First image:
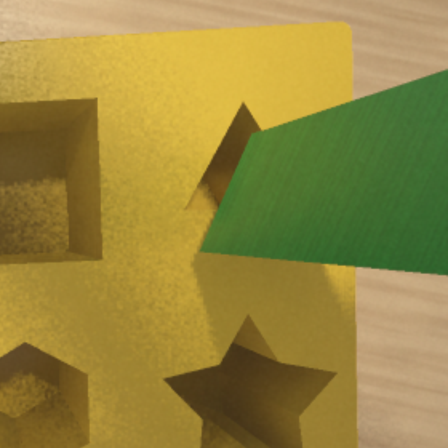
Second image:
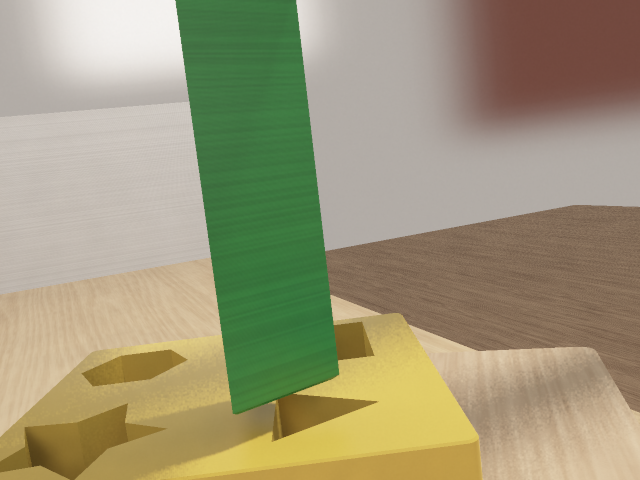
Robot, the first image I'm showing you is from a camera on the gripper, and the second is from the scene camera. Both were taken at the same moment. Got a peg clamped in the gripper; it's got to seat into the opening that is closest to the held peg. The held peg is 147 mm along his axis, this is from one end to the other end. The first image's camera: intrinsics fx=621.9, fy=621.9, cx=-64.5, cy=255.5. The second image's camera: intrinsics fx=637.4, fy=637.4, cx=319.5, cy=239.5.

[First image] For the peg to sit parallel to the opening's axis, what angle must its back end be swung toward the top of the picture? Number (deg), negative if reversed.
0
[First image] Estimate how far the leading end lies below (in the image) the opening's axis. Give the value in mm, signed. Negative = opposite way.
11.9
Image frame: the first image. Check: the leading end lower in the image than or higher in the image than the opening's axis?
lower
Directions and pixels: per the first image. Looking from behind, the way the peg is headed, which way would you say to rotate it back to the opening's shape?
Clockwise.
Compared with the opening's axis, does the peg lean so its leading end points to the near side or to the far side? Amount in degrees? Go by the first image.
0°
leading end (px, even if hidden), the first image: (257, 207)
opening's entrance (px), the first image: (244, 172)
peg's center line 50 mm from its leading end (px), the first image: (356, 200)
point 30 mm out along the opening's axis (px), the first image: (292, 163)
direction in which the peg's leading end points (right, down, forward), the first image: [0.04, -0.04, 1.00]
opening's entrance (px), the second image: (309, 410)
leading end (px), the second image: (270, 388)
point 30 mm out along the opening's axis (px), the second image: (298, 323)
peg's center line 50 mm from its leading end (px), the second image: (250, 239)
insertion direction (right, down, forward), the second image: [0.12, 0.98, 0.13]
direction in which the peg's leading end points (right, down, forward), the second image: [0.11, 0.98, 0.13]
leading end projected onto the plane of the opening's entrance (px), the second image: (273, 414)
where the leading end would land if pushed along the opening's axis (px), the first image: (244, 208)
